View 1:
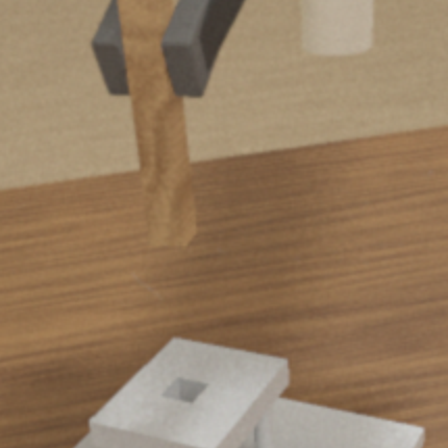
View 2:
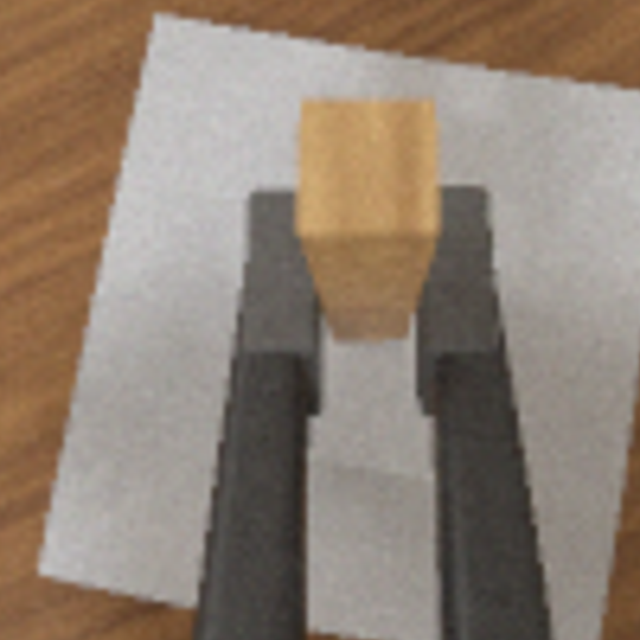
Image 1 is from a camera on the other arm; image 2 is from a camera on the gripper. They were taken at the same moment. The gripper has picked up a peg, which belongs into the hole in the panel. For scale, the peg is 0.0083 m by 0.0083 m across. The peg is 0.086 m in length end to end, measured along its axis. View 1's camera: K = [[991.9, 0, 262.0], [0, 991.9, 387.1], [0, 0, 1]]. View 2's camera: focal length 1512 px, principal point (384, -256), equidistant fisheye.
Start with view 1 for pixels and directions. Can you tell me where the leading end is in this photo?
(173, 238)
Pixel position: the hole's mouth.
(184, 389)
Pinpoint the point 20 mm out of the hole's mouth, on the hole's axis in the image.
(176, 318)
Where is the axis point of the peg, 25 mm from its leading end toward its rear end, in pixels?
(160, 129)
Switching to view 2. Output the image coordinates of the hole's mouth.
(376, 318)
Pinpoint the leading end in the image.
(369, 305)
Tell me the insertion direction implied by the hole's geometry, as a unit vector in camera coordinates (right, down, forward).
[-0.01, 0.45, 0.89]
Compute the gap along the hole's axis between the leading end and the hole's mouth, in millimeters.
39.6 mm
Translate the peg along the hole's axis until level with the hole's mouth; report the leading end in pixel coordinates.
(369, 332)
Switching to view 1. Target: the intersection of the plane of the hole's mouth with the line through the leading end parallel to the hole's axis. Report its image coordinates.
(190, 385)
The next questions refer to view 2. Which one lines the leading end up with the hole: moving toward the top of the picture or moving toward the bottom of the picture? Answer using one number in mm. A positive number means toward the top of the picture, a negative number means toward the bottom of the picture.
+2.0
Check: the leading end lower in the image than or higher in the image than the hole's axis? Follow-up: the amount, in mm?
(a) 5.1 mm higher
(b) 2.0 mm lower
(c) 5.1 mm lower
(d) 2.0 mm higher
b
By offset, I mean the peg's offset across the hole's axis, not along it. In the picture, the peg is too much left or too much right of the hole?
Too much left
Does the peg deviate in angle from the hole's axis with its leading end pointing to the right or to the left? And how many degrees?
0 deg
